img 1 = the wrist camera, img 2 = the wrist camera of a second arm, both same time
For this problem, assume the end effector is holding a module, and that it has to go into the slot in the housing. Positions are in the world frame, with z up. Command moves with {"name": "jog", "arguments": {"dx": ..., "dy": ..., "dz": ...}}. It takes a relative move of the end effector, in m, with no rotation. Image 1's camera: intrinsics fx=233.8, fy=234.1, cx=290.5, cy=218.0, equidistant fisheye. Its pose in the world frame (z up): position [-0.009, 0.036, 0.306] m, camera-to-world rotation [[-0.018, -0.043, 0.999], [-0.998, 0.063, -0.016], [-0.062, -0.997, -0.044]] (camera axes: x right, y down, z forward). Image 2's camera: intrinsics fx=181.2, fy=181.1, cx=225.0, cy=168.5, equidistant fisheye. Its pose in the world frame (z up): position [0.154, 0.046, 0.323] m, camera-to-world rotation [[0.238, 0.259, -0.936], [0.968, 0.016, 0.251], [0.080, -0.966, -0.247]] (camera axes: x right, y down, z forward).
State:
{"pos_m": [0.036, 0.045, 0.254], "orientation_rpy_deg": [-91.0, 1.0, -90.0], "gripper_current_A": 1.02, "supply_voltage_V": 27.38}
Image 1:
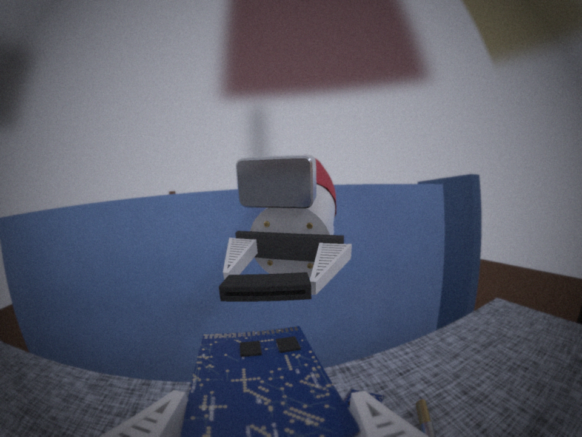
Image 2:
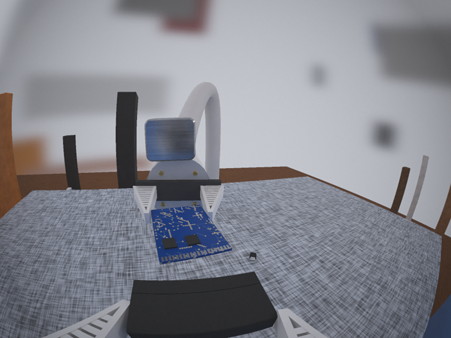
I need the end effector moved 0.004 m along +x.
{"name": "jog", "arguments": {"dx": 0.004, "dy": 0.000, "dz": 0.000}}
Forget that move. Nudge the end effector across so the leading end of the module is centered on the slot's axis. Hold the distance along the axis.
{"name": "jog", "arguments": {"dx": 0.000, "dy": -0.004, "dz": 0.008}}
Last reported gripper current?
1.02 A
